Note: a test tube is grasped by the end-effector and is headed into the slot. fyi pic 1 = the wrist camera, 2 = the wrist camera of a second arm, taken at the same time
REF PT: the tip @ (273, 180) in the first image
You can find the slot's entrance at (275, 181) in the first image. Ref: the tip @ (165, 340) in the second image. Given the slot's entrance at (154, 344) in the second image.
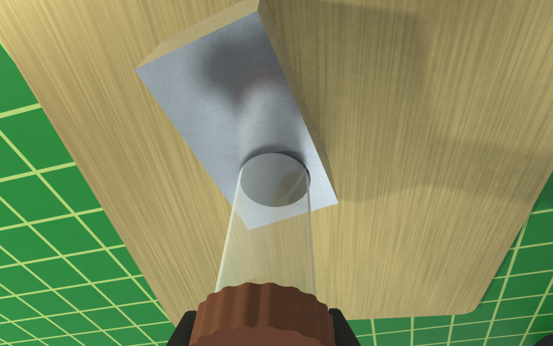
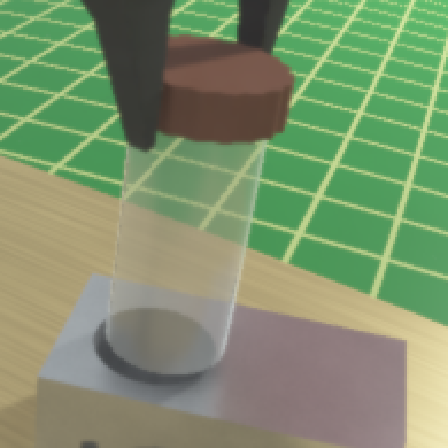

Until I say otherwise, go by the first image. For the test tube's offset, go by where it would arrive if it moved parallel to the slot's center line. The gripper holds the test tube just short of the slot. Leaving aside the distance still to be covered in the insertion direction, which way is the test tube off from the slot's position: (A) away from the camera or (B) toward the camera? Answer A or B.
B
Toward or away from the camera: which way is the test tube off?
Toward the camera
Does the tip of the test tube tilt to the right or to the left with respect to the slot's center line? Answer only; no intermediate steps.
Right
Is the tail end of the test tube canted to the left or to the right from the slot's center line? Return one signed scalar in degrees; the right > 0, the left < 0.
-2.1
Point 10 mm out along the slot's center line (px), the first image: (275, 198)
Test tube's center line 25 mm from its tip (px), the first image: (270, 227)
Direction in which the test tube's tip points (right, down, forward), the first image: [0.03, -0.61, 0.79]
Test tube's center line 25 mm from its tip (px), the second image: (180, 247)
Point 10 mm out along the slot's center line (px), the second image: (159, 309)
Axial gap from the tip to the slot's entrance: 2.0 mm
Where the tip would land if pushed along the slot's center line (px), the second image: (164, 347)
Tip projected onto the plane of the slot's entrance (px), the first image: (273, 177)
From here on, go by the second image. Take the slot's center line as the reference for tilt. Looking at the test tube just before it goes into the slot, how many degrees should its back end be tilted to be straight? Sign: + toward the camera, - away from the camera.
+1.6°
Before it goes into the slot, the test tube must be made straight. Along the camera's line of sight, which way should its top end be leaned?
Toward the camera
